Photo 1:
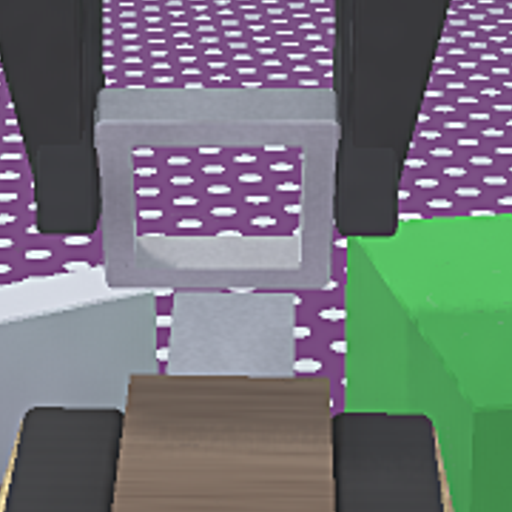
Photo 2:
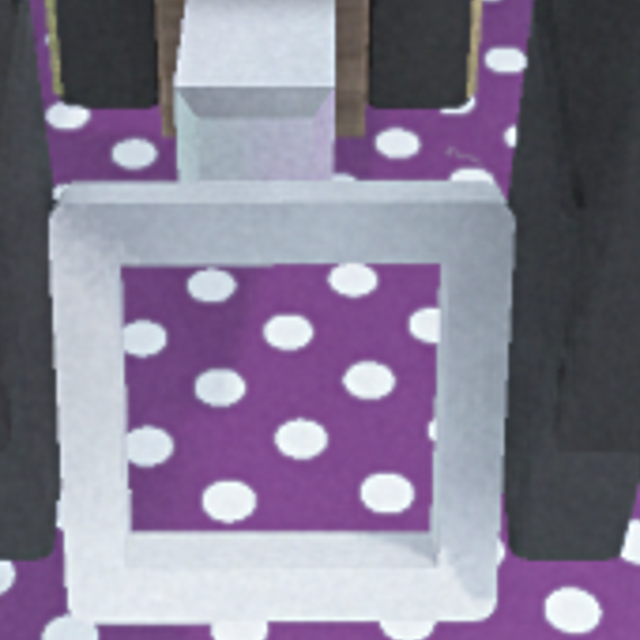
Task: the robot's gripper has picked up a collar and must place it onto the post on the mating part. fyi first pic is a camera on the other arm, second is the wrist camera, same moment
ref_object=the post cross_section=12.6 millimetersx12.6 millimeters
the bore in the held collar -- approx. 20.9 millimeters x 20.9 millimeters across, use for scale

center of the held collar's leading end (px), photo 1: [217, 209]
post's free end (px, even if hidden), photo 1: [234, 334]
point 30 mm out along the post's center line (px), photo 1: [239, 206]
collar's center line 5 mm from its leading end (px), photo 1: [217, 181]
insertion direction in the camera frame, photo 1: [0.00, 0.51, -0.86]
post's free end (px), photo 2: [254, 169]
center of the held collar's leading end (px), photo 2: [280, 391]
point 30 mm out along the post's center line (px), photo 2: [241, 392]
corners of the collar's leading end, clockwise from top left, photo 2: [56, 181], [504, 179], [484, 582], [76, 584]
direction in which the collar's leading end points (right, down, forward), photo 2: [0.00, -0.39, 0.92]
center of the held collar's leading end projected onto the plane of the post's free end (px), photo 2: [287, 172]
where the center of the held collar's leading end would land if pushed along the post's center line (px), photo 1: [209, 336]
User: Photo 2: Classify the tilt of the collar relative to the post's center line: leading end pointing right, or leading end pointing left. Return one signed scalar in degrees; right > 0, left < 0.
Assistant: -1
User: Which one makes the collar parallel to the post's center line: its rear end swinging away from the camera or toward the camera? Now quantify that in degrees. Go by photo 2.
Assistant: away, 17°
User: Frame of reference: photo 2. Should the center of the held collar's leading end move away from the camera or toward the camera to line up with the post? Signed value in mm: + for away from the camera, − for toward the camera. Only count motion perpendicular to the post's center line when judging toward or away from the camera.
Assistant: 0
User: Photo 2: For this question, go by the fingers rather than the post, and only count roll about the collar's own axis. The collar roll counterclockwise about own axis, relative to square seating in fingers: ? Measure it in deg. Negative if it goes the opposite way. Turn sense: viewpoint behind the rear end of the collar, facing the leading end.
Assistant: 0
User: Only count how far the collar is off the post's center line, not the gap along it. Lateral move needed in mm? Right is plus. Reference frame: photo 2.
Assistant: -3 mm
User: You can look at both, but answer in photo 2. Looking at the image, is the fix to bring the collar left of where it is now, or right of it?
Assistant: The fix is to bring it left.
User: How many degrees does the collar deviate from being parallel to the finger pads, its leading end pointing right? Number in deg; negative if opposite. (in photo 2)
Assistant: -1
